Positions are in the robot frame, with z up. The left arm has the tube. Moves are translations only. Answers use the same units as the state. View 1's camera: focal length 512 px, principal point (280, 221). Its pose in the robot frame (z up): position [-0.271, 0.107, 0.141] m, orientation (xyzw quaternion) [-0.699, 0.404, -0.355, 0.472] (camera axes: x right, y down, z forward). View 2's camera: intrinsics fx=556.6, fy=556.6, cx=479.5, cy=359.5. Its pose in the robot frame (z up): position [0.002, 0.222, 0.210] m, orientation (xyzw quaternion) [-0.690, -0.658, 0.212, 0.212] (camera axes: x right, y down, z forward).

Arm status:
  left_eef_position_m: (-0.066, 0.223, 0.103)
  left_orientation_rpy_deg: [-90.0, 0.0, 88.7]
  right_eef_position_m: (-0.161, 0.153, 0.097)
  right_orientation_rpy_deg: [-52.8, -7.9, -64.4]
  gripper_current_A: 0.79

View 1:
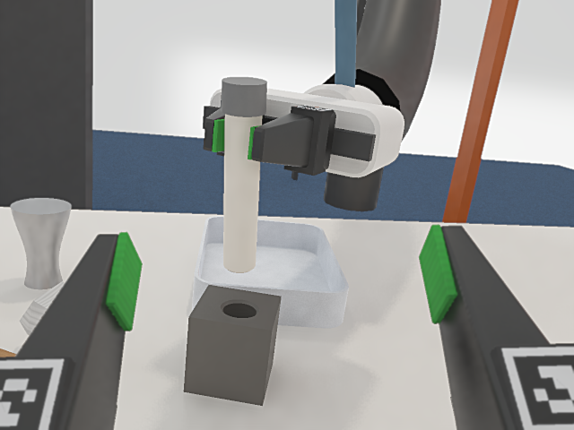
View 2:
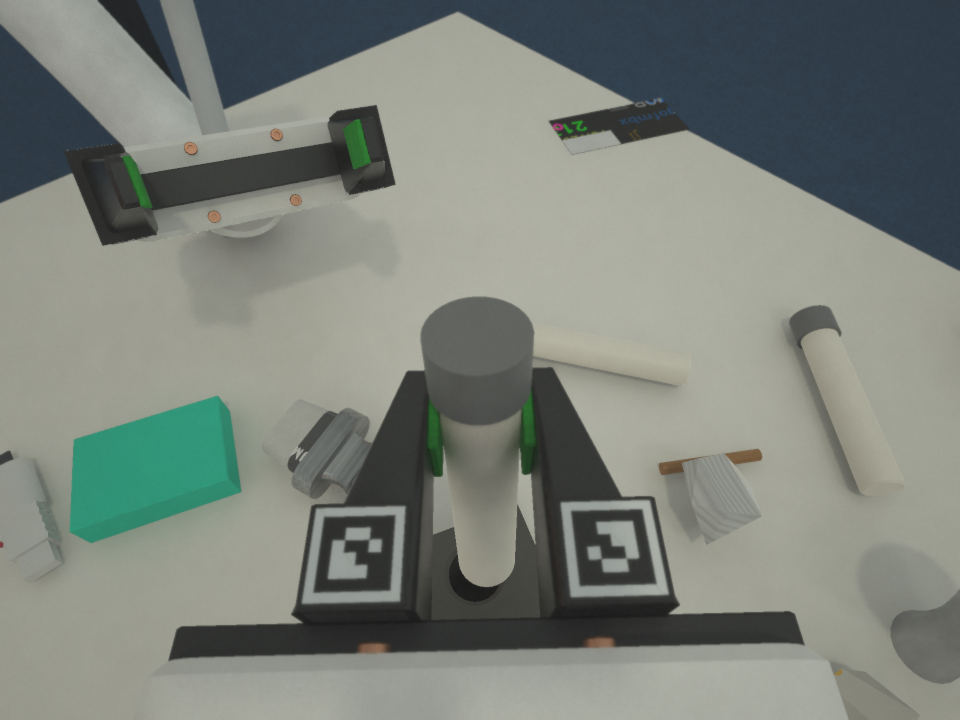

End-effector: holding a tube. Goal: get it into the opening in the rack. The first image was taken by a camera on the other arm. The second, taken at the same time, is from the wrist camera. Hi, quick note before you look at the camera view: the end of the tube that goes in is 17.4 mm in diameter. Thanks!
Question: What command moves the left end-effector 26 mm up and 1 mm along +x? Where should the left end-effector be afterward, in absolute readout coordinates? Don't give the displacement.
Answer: (-0.065, 0.223, 0.129)
